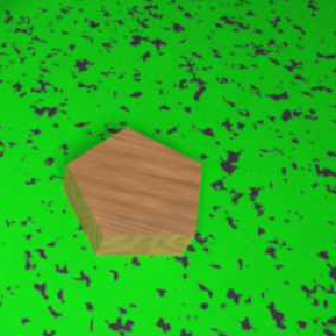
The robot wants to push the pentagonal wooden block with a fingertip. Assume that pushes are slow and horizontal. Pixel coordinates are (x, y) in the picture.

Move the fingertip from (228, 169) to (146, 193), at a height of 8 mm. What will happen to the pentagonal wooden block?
It slides along with almost no turn.
